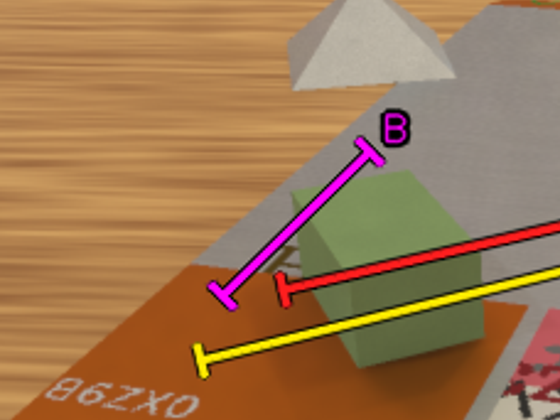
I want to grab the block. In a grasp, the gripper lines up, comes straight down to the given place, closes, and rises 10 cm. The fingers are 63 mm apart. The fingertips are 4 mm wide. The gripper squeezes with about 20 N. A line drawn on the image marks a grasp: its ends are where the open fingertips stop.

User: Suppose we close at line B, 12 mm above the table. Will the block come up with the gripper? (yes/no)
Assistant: no
